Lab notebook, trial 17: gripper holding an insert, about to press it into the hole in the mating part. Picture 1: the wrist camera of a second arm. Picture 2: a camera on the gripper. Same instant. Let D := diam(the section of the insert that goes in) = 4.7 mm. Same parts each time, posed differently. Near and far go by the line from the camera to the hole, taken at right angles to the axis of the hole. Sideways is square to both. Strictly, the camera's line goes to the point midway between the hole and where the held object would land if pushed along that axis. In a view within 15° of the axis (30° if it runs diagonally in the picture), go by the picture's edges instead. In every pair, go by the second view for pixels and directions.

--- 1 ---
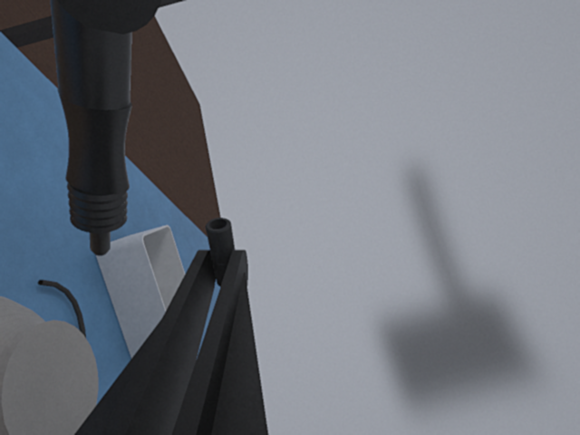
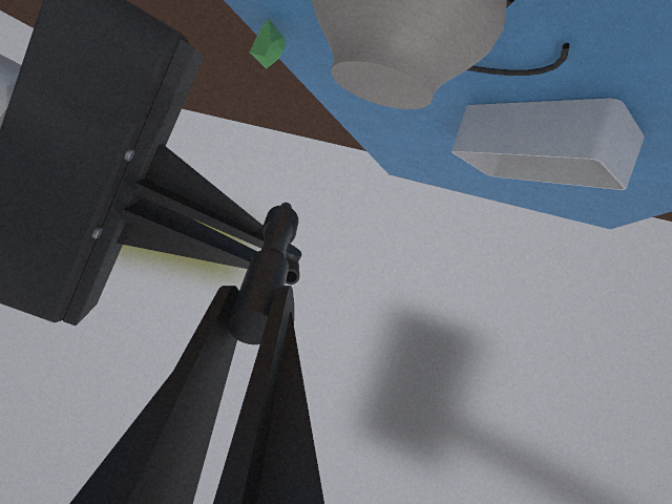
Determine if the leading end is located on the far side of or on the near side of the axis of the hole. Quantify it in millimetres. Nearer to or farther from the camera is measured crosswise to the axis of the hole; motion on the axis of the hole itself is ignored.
Near side, 31.7 mm

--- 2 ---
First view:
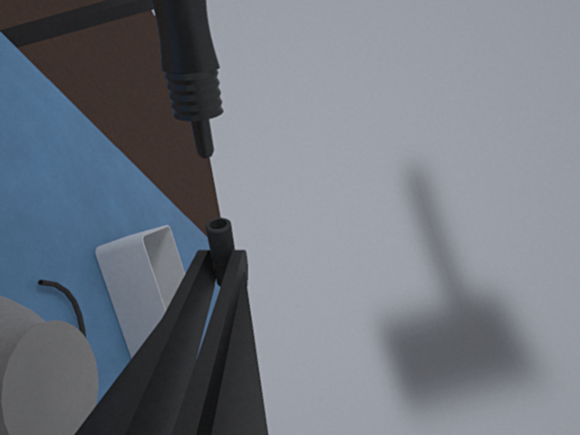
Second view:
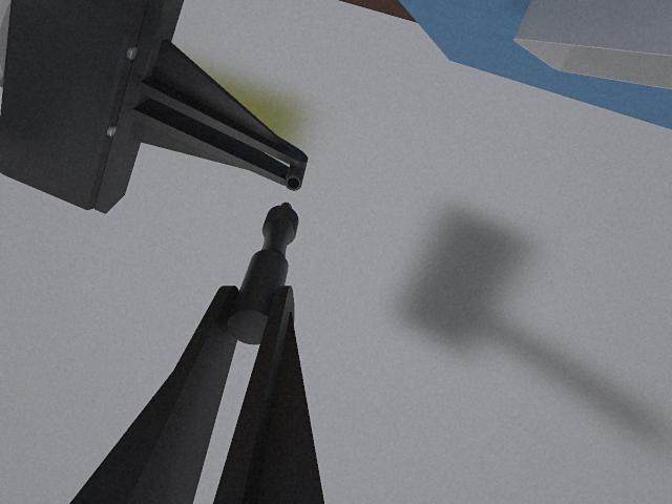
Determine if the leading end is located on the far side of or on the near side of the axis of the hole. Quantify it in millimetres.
0.0 mm

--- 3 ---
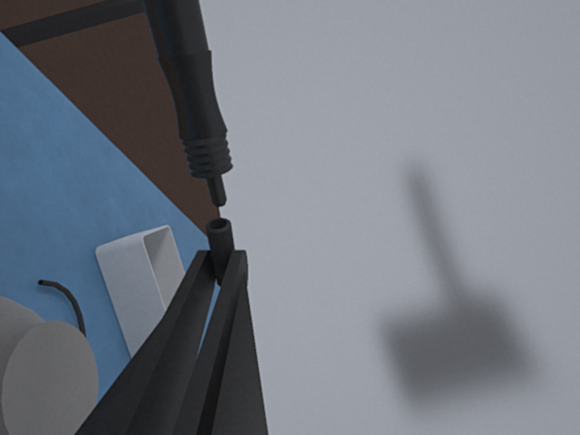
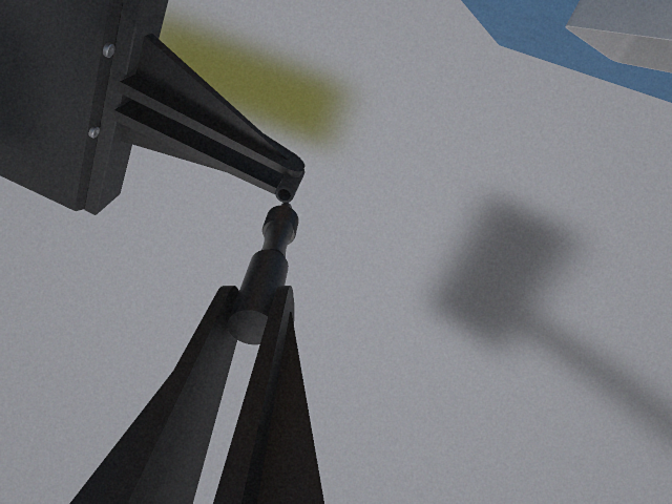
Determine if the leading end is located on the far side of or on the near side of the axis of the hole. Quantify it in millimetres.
Far side, 0.9 mm

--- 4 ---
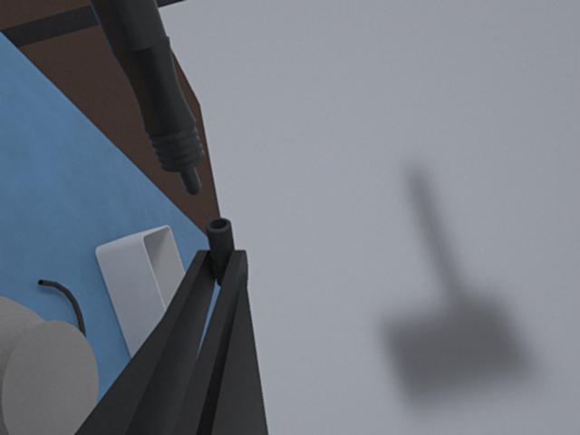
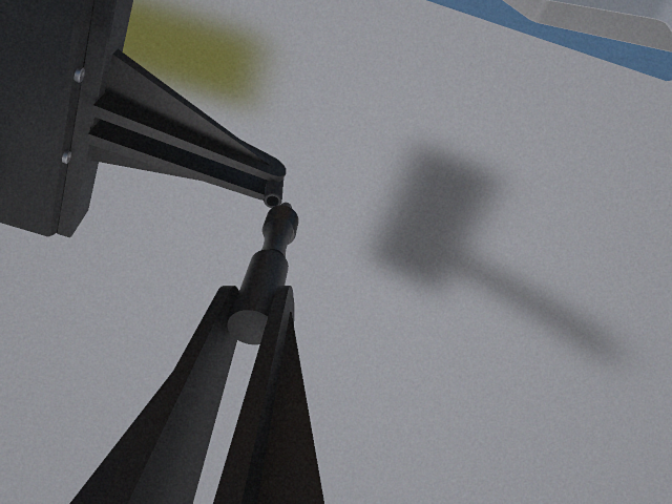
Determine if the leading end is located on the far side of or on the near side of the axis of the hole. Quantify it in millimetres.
Near side, 4.7 mm

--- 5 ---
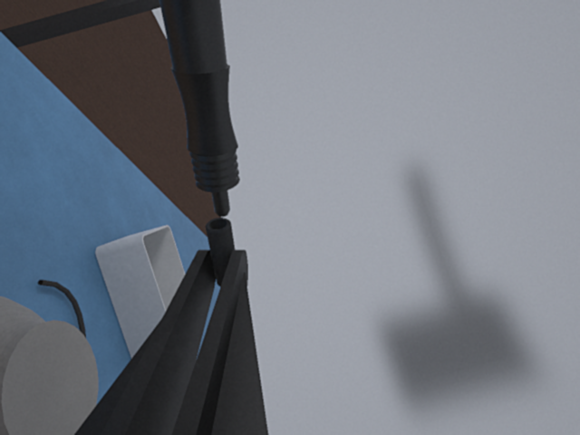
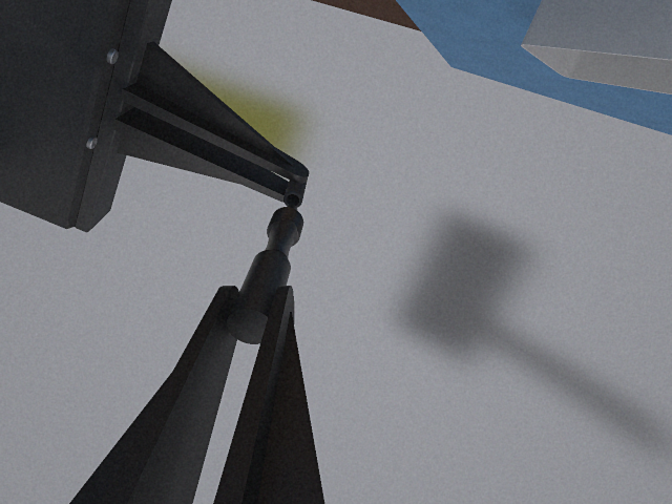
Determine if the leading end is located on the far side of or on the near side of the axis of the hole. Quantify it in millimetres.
Far side, 1.9 mm
